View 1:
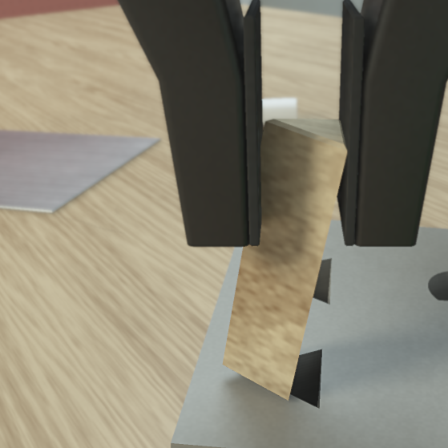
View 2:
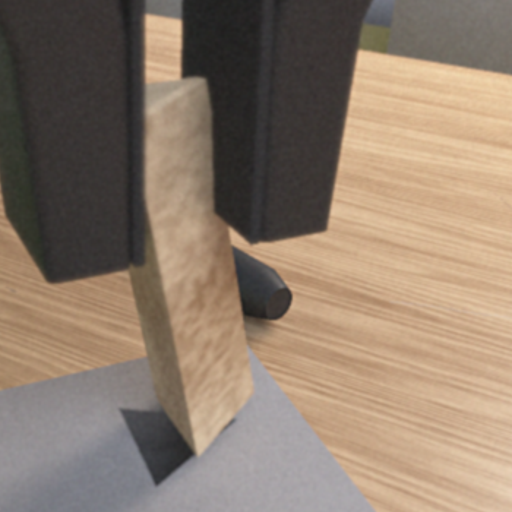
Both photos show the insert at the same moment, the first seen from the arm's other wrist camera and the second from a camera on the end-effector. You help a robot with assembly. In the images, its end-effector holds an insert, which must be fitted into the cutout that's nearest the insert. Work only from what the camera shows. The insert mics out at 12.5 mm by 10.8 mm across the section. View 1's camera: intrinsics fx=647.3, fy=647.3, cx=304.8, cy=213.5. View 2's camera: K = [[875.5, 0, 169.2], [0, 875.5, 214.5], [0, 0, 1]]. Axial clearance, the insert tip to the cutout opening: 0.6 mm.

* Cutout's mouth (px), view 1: [294, 374]
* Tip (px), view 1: [266, 373]
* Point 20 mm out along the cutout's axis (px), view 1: [301, 268]
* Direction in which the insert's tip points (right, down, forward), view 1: [-0.19, 0.88, 0.42]
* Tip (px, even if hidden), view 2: [203, 418]
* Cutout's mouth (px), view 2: [170, 436]
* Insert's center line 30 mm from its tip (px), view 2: [162, 204]
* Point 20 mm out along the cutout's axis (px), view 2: [164, 293]
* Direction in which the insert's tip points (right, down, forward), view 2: [0.16, 0.87, 0.46]
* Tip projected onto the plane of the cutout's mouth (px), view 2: [203, 422]
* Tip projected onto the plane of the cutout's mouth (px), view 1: [265, 376]
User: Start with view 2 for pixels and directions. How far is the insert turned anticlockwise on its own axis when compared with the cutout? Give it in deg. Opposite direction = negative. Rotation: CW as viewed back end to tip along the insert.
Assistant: 4
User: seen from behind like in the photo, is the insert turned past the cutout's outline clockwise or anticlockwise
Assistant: anticlockwise
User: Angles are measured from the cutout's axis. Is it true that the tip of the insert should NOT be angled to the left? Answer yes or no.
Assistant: no
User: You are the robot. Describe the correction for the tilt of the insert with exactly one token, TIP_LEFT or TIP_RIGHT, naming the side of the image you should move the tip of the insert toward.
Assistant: TIP_LEFT
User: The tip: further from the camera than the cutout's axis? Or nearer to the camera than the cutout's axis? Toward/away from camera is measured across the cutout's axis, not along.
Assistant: Further
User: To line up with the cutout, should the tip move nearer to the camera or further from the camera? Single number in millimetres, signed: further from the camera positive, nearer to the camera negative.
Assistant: -2.4
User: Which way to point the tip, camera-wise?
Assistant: Toward the camera.
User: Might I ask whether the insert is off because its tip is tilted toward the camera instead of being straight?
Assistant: No
